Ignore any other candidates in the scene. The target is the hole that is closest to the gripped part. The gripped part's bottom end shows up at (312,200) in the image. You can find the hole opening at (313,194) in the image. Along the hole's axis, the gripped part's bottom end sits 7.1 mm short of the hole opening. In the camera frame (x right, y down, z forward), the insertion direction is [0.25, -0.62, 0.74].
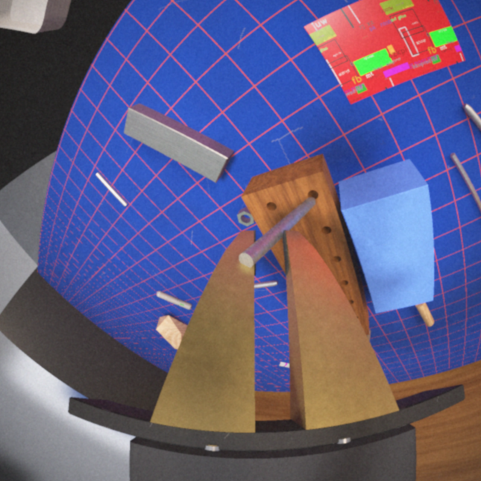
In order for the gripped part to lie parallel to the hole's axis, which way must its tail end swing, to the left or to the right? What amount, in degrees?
Right, 17°
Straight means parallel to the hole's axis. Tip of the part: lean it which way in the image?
Left
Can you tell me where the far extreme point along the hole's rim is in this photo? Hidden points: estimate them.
(312,199)
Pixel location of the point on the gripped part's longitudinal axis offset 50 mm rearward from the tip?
(272,237)
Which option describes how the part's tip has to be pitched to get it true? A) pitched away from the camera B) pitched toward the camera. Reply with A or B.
B
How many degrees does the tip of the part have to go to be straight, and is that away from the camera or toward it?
13°, toward the camera
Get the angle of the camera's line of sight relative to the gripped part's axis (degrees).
25°
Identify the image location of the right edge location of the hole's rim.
(318,195)
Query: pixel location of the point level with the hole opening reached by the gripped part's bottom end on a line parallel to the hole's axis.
(313,194)
